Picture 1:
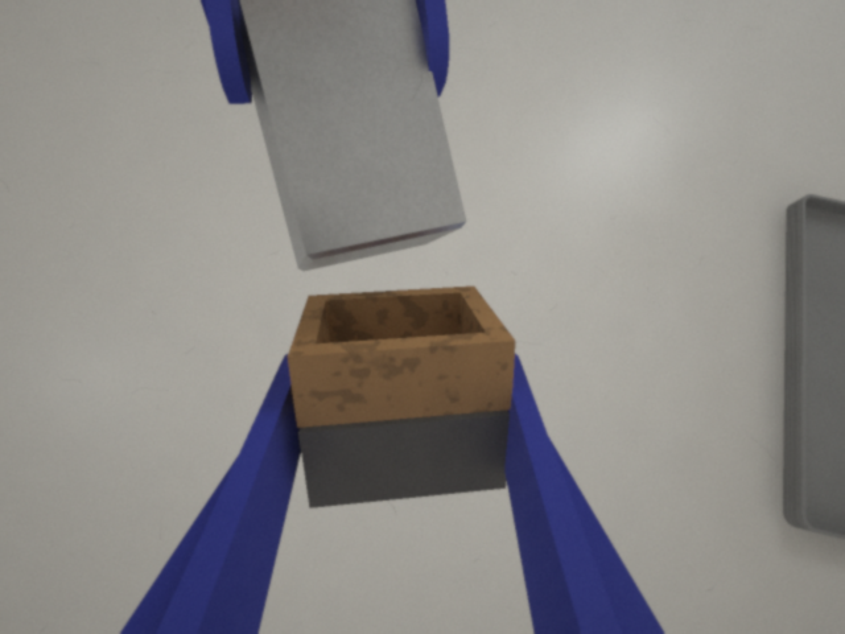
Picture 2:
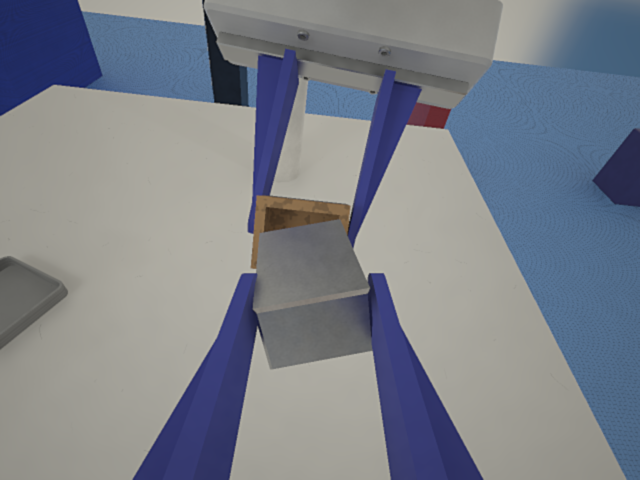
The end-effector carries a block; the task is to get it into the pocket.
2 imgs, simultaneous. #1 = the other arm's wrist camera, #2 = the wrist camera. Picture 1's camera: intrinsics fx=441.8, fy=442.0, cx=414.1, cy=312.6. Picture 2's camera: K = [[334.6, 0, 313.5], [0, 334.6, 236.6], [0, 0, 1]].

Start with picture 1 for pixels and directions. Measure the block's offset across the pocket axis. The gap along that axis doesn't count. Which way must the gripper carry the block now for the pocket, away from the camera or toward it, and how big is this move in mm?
Toward the camera, 2.6 mm.

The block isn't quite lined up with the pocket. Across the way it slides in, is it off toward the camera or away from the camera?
away

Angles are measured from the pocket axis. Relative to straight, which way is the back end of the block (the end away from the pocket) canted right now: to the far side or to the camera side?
Far side

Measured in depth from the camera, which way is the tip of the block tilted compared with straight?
Toward the camera

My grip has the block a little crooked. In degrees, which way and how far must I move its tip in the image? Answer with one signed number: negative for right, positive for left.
11°

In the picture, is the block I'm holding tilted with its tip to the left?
No

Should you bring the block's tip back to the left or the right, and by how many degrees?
The left, 11°

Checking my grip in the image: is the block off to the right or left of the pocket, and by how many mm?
Left, 3.1 mm
